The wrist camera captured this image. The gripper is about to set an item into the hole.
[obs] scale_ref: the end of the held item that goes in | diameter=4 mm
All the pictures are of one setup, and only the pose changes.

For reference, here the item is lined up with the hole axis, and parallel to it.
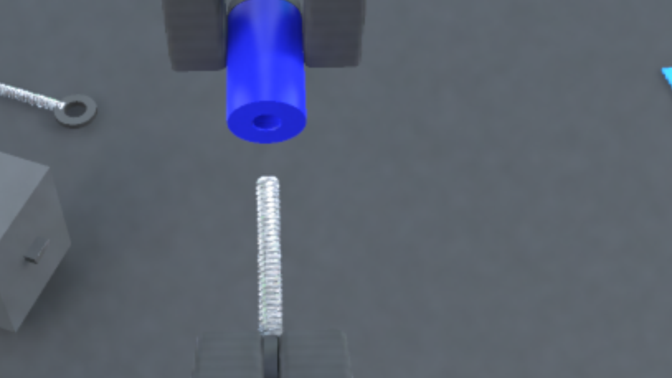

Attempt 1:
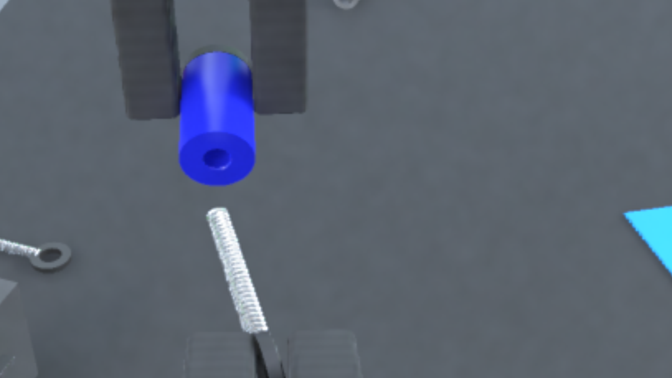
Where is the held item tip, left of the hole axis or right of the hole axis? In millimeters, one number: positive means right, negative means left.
0.1
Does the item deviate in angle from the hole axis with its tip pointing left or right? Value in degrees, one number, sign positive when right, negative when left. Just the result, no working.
-13
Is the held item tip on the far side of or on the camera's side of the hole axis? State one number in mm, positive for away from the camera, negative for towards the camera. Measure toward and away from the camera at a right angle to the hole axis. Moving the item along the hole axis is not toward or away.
2.9
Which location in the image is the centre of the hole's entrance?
[217, 159]

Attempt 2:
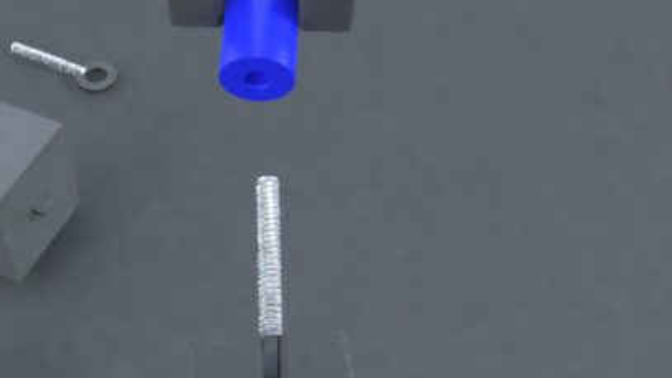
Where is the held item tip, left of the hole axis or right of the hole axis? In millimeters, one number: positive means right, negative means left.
3.3
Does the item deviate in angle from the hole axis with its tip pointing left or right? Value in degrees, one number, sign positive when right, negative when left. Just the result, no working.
-4
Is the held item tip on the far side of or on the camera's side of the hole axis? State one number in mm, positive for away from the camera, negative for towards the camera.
-2.0
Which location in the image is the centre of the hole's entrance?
[256, 79]

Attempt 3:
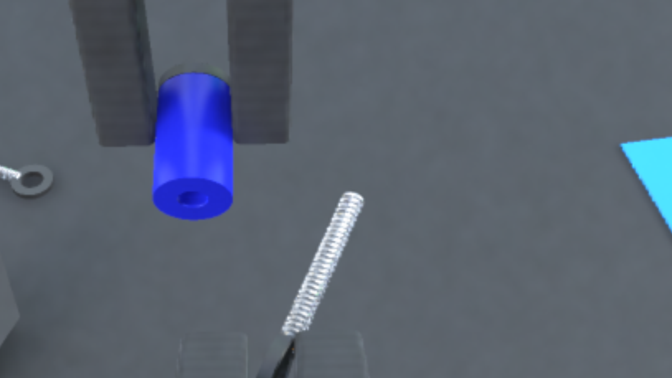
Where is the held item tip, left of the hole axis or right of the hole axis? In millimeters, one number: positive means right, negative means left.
27.7
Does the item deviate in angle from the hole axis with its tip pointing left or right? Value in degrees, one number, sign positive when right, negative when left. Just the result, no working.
24
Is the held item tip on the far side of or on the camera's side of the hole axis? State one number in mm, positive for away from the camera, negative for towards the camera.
-1.9
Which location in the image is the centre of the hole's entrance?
[192, 199]

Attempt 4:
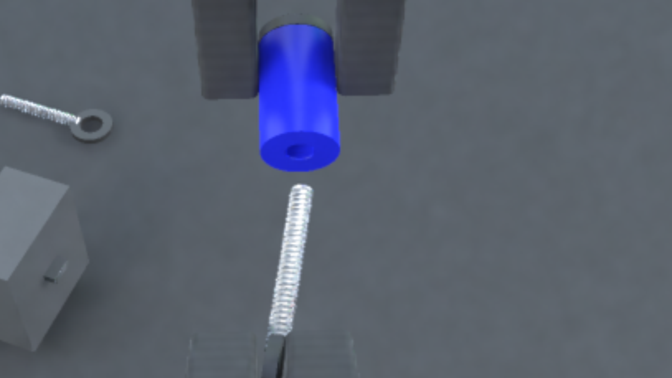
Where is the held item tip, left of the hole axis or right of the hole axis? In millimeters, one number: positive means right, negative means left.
0.1
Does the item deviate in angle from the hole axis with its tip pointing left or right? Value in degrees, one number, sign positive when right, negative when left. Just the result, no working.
9
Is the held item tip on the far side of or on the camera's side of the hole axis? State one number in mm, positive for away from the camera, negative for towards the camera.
1.5
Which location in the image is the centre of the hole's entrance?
[300, 152]

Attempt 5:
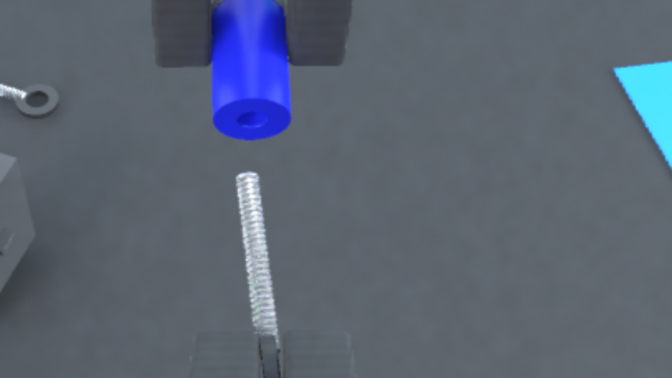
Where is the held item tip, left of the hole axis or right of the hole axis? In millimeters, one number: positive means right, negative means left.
-1.2
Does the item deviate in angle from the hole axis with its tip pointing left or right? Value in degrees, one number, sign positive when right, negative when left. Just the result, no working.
-5
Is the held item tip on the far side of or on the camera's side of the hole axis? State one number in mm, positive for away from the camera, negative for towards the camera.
-3.4
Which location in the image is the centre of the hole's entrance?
[252, 119]

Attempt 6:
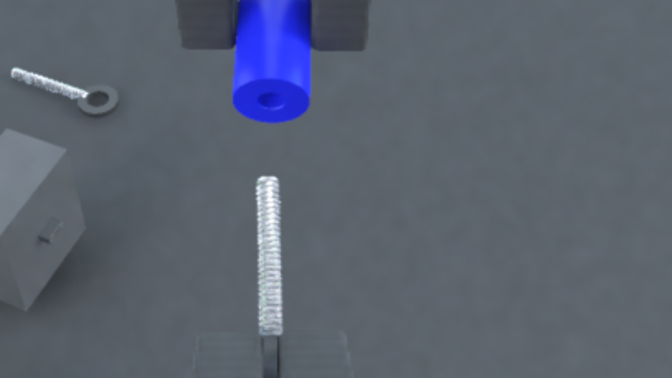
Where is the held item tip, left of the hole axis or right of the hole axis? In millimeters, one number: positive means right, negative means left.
0.0
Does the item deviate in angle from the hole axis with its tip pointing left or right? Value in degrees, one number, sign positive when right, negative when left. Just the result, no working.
-3
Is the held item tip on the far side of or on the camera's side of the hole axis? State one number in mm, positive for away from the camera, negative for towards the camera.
-1.4
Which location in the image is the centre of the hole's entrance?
[271, 101]

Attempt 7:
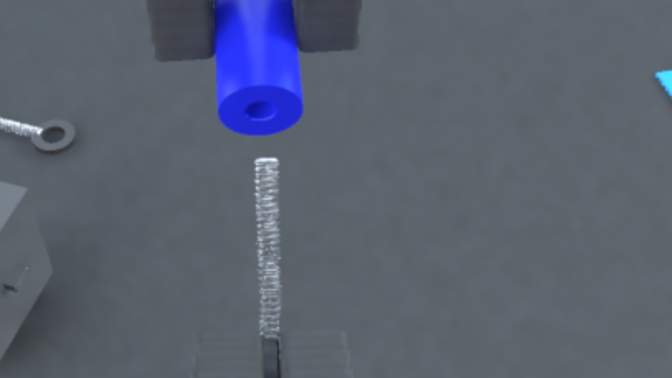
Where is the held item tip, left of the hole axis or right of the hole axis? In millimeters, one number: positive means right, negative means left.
0.4
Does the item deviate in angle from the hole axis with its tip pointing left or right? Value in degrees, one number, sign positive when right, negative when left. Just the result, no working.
3
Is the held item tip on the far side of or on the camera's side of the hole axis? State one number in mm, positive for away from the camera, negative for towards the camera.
1.2
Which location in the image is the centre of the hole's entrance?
[260, 111]
